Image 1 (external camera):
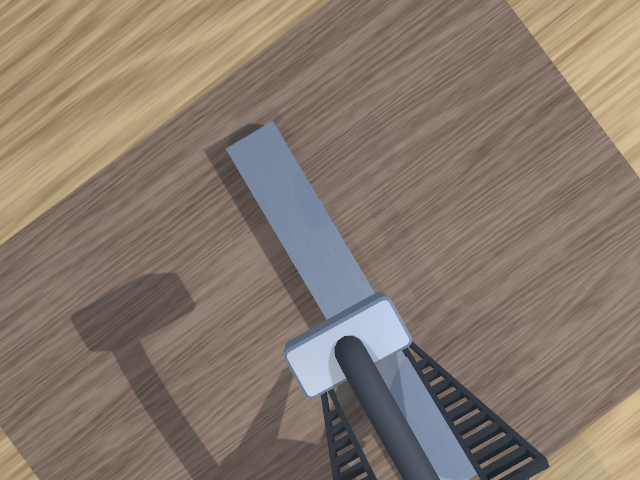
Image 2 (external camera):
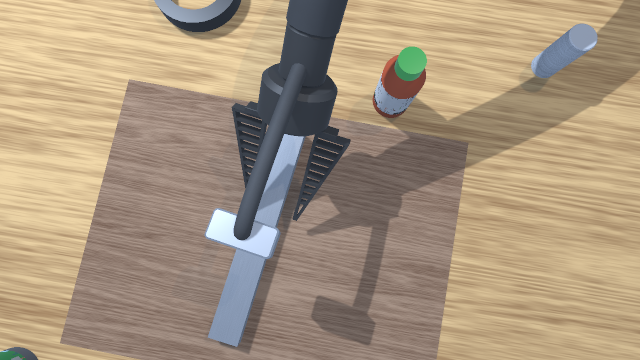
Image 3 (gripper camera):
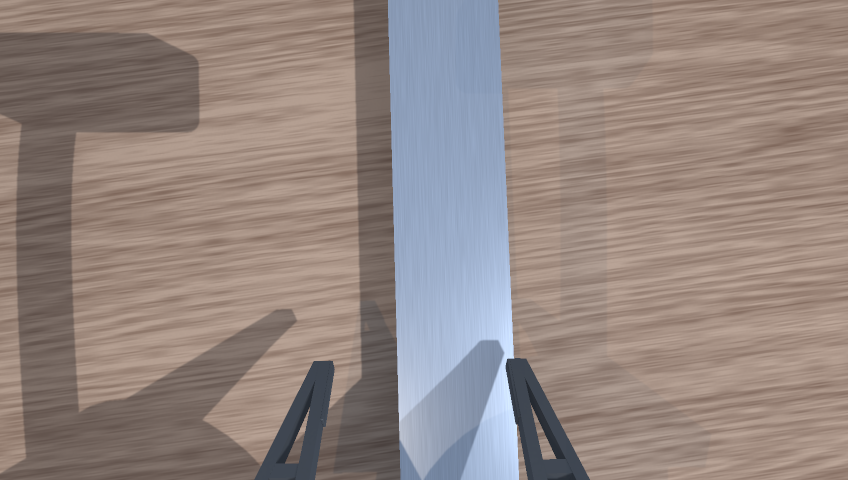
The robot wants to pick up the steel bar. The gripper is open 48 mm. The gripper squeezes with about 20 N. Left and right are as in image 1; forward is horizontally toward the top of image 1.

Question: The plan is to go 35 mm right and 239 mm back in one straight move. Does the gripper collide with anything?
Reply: Yes.
